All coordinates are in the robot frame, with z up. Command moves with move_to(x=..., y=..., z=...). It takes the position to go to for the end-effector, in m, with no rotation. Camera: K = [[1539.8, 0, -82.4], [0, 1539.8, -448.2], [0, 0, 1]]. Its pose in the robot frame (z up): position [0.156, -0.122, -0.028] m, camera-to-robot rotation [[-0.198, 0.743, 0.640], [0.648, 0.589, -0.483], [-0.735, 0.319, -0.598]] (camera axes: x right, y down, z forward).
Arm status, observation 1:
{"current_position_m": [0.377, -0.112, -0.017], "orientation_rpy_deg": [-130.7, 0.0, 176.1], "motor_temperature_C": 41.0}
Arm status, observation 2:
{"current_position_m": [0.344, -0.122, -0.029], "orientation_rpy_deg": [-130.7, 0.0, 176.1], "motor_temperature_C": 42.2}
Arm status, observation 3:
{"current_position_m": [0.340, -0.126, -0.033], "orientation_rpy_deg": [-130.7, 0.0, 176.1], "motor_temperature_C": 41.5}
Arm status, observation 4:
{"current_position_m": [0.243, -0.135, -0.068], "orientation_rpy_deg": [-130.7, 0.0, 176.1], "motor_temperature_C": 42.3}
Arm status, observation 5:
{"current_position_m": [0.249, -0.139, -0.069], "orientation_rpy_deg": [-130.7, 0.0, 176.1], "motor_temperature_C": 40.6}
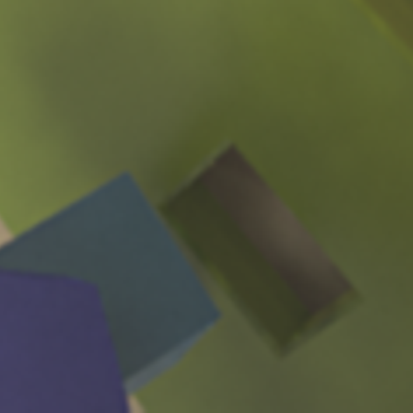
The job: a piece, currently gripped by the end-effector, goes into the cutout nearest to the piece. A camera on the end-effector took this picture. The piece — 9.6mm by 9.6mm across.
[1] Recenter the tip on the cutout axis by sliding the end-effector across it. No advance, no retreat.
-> move_to(x=0.245, y=-0.135, z=-0.069)

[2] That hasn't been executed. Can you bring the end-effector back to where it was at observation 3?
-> move_to(x=0.340, y=-0.126, z=-0.033)
